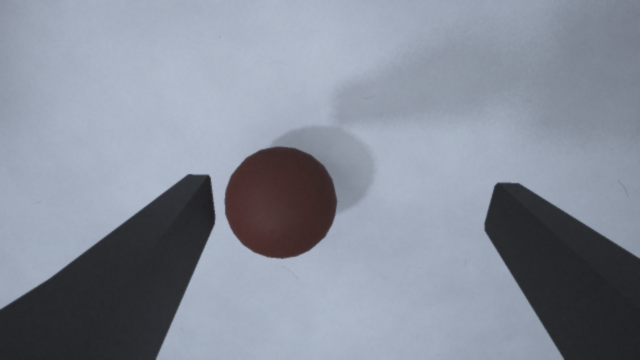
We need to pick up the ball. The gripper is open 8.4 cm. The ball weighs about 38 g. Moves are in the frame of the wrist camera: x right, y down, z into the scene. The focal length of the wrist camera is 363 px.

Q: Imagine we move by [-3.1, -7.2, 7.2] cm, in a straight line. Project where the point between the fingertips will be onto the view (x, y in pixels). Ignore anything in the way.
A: [277, 50]

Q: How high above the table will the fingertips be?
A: -2.7 cm

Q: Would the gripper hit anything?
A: Yes

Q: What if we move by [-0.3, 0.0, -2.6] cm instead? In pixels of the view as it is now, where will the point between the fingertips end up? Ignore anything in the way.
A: [349, 208]

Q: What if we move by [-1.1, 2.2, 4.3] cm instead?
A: [316, 247]

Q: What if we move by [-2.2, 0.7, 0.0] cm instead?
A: [280, 225]

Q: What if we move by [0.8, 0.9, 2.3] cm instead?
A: [366, 221]

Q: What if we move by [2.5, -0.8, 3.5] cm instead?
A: [405, 176]

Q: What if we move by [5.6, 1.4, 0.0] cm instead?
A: [534, 246]

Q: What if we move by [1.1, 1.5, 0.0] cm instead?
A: [387, 249]

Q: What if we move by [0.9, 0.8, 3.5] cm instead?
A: [365, 216]
